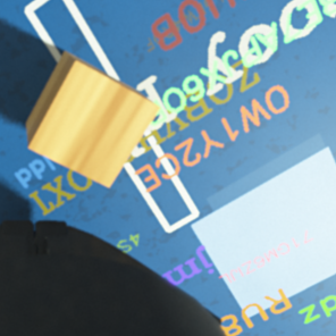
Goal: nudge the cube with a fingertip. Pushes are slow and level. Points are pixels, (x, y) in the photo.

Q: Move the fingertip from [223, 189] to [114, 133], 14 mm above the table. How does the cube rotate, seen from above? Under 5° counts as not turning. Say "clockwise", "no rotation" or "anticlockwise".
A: no rotation
